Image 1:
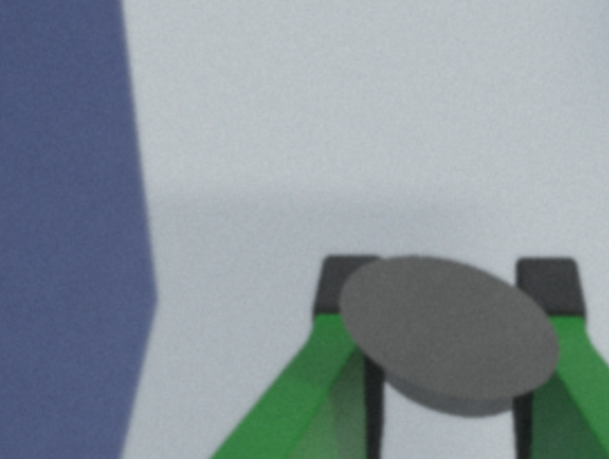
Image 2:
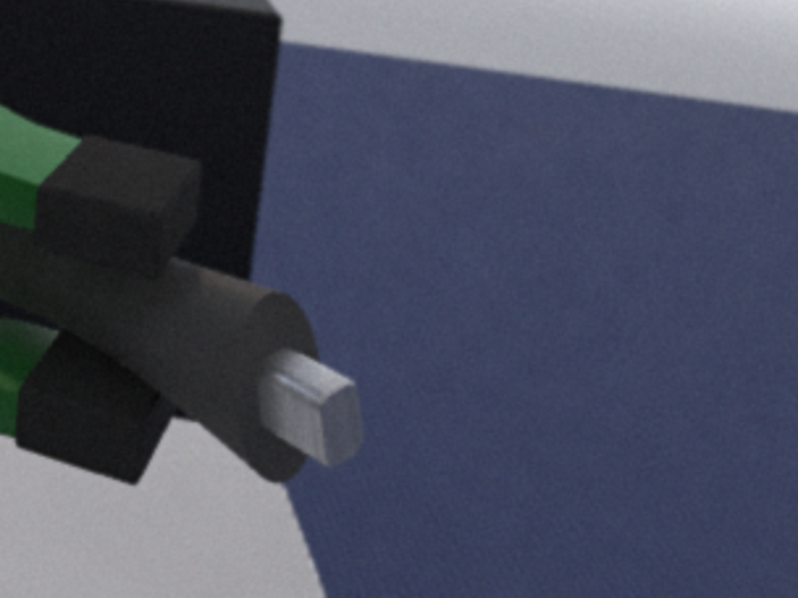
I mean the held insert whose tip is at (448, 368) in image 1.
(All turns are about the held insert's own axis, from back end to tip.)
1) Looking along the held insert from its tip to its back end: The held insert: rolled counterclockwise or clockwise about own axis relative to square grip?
Counterclockwise

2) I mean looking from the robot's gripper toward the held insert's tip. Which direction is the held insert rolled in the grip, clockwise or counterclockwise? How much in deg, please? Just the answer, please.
Clockwise, 17°

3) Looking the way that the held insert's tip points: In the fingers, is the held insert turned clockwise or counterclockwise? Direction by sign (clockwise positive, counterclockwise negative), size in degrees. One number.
17
